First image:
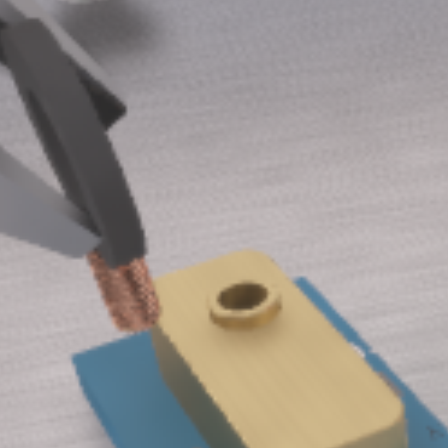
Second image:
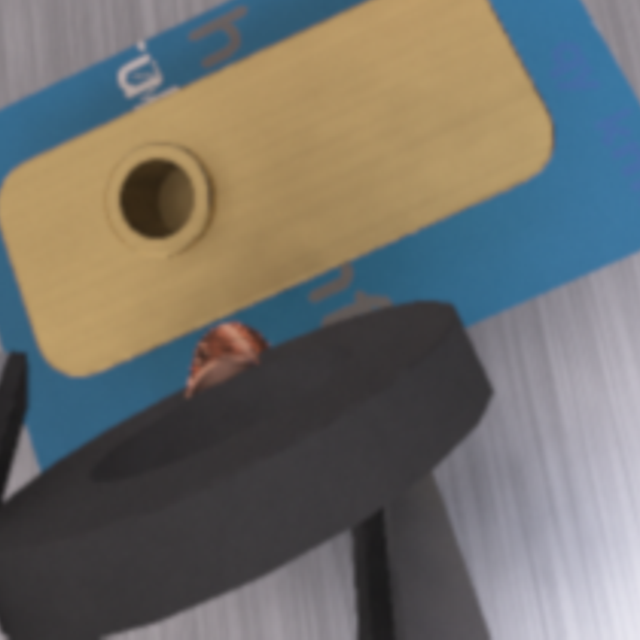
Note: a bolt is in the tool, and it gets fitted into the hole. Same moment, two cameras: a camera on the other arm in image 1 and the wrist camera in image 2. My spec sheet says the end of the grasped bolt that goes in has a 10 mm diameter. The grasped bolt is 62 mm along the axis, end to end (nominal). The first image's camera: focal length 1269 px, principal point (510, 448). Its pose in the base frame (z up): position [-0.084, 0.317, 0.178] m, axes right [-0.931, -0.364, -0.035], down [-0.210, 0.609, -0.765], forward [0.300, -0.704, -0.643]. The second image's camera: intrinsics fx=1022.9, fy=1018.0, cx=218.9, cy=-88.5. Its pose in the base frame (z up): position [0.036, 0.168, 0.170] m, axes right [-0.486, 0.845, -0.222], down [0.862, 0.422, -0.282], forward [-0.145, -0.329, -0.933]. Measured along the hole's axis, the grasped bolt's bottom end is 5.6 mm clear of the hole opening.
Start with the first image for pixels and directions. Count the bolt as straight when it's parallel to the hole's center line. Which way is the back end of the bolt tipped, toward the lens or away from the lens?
Toward the lens
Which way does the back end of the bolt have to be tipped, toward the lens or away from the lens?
Away from the lens
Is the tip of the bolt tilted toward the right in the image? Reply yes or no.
yes
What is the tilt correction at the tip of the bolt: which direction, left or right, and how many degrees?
Left, 3°
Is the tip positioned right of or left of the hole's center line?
left
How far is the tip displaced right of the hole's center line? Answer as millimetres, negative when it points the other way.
-21
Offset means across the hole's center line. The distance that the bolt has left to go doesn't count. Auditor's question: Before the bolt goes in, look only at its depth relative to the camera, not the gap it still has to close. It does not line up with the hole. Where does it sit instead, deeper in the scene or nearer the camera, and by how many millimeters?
Nearer the camera, 8 mm
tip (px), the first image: (136, 315)
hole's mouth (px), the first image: (242, 296)
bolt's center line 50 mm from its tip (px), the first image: (58, 104)
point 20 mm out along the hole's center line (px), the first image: (225, 210)
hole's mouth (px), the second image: (156, 198)
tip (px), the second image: (233, 365)
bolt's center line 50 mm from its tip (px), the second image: (238, 475)
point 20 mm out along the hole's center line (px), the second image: (107, 194)
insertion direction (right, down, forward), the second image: [0.22, 0.28, 0.93]
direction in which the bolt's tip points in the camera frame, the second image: [0.01, 0.27, 0.96]
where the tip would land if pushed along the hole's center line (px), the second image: (242, 359)
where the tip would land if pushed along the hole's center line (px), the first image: (143, 339)
